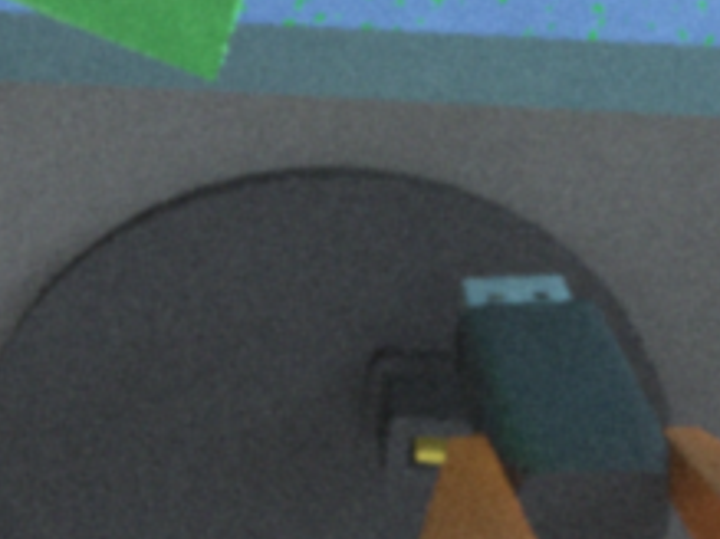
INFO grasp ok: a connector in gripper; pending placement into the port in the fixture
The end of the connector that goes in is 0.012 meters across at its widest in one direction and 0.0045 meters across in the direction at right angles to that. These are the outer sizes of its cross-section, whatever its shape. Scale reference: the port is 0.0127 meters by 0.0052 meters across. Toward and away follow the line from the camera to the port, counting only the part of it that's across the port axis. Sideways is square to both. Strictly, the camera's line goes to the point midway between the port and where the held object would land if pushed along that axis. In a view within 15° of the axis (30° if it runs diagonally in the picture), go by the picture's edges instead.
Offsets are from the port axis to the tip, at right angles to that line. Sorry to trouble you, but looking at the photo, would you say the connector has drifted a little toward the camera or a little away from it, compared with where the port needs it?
toward
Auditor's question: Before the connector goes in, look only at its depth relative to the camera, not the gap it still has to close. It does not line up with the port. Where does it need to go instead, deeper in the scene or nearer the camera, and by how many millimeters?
Deeper in the scene, 22.7 mm
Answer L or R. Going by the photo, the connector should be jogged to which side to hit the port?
L
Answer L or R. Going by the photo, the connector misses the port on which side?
R
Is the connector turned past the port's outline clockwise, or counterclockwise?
counterclockwise
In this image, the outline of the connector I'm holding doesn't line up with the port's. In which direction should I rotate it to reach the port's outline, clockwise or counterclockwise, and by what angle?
Clockwise, 6°.
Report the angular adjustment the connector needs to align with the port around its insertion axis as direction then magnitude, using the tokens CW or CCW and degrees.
CW 6
